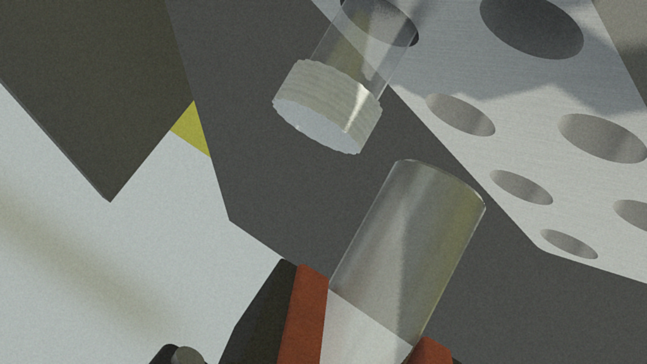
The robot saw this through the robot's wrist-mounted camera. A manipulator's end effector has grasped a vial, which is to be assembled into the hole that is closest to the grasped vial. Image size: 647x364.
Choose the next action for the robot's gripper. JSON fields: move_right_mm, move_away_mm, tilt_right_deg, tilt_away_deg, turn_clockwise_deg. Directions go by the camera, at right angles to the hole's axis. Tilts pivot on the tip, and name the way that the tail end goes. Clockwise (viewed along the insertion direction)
{"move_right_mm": 1.0, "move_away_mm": -0.3, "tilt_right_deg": 0, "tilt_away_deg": 0, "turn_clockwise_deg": 0}
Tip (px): x=441, y=183
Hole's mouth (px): x=530, y=26
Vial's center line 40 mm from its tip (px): x=356, y=341
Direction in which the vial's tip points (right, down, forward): [0.49, -0.85, 0.19]
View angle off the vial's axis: 74 degrees
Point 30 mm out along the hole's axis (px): x=474, y=131
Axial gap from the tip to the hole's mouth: 44.4 mm
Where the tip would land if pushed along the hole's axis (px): x=525, y=25
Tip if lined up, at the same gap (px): x=445, y=185
